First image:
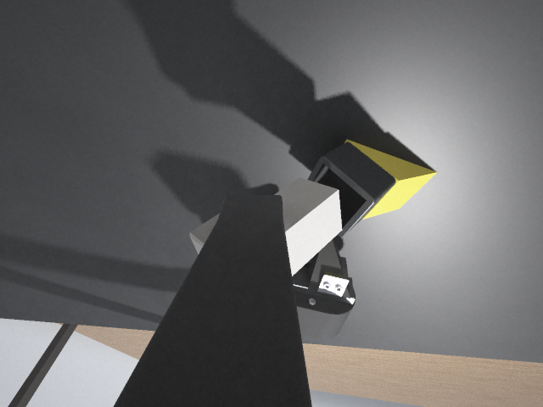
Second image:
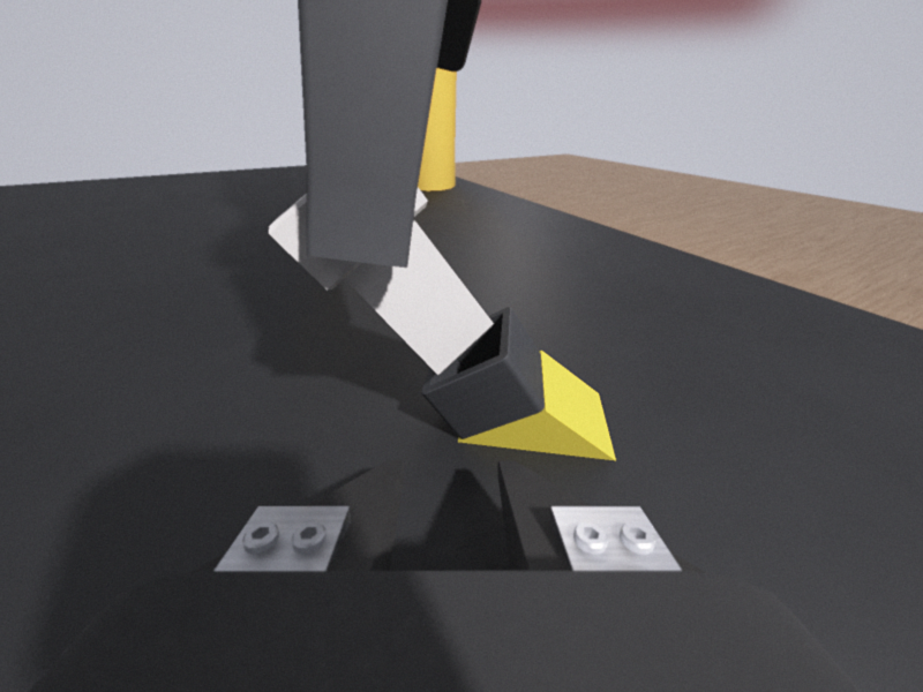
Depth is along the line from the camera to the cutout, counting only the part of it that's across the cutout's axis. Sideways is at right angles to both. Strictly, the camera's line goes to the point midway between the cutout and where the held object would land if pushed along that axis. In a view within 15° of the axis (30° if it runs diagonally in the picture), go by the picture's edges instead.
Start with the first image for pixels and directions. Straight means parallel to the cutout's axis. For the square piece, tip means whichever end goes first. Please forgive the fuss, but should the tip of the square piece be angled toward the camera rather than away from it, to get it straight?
No

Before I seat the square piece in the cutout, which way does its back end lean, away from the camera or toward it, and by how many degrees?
Away from the camera, by 8 degrees.

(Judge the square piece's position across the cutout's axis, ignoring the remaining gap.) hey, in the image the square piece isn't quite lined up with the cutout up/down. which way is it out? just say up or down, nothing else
up

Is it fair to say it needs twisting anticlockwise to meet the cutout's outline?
No

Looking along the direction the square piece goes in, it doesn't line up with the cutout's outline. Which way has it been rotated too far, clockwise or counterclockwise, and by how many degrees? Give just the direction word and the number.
counterclockwise 32

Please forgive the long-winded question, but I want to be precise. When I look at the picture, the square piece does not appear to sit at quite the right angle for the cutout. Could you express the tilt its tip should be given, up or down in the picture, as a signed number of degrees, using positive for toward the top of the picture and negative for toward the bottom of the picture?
-2°

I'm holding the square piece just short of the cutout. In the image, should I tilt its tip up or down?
Down

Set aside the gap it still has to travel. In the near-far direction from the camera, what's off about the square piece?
It's too far from the camera.

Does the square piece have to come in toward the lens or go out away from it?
in

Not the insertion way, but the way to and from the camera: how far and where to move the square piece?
1.2 mm closer to the camera

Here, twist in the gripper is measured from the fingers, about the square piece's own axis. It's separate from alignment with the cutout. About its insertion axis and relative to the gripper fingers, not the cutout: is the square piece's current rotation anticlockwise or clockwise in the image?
anticlockwise
